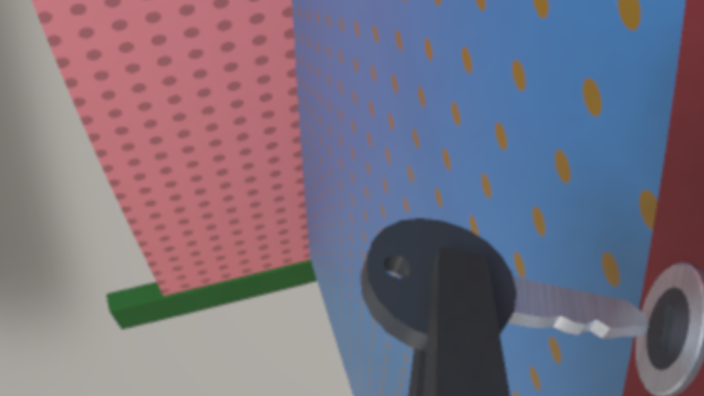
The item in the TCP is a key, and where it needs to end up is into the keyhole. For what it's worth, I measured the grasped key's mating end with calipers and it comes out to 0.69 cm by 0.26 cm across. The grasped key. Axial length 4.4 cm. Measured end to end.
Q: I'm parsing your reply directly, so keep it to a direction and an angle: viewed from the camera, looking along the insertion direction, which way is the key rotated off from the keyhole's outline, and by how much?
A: counterclockwise 40°
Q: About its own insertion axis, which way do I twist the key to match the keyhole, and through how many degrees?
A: Clockwise, through 40 degrees.
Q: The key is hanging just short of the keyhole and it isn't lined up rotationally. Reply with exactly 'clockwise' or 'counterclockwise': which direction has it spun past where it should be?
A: counterclockwise
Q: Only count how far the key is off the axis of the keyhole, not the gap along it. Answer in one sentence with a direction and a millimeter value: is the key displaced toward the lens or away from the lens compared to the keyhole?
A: It is displaced 3.9 mm away from the lens.
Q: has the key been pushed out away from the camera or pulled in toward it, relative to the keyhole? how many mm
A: pushed out away from the camera, 3.9 mm
